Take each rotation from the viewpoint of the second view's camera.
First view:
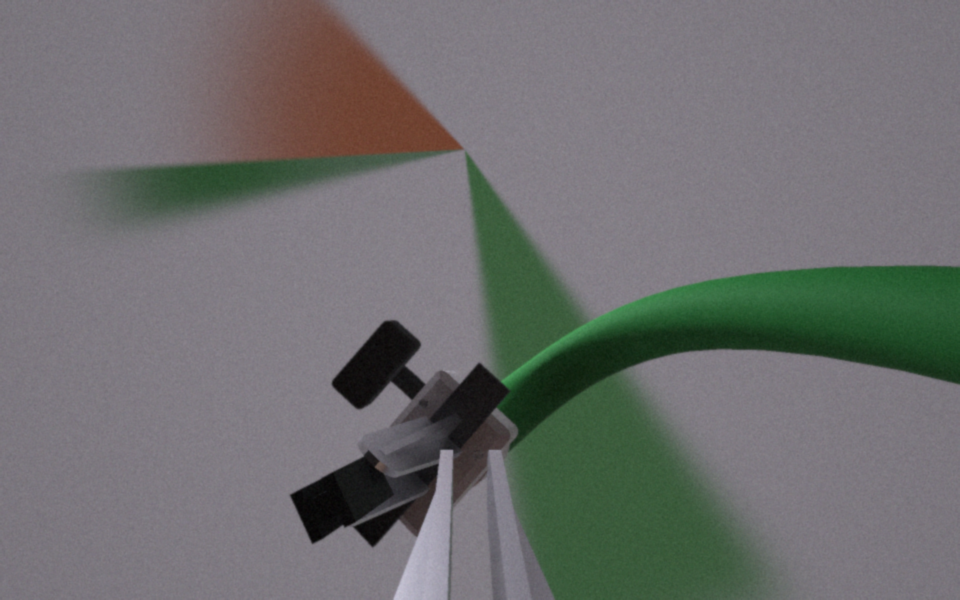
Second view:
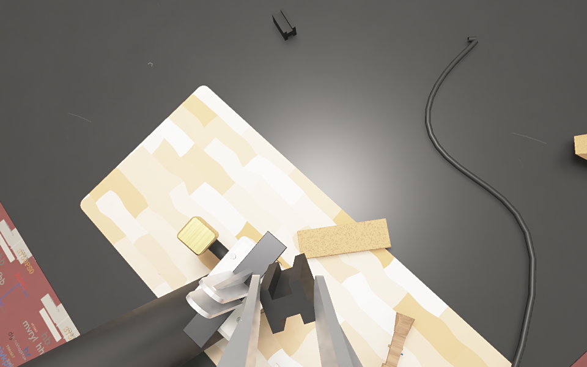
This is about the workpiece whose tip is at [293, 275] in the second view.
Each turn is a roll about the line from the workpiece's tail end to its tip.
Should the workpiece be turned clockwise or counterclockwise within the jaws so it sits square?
Clockwise
